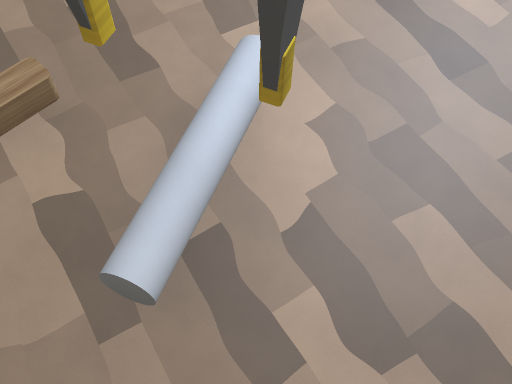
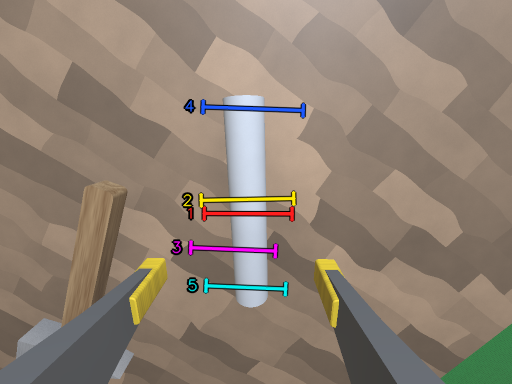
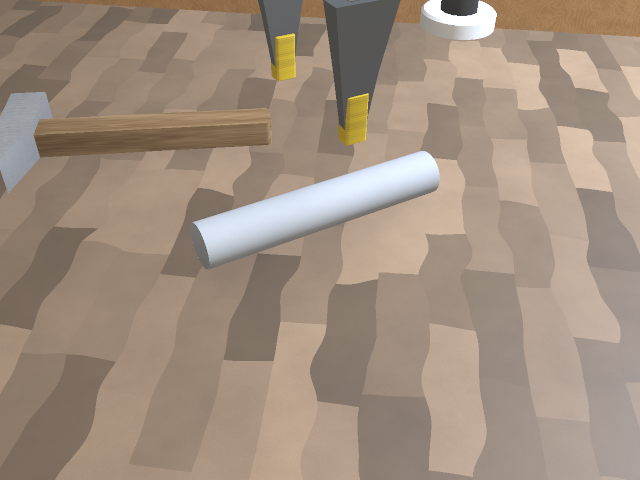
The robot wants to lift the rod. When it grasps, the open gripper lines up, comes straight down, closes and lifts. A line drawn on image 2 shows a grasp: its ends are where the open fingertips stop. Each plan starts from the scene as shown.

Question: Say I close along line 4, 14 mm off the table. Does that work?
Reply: Yes

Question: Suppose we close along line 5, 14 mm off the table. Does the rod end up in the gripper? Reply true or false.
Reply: true
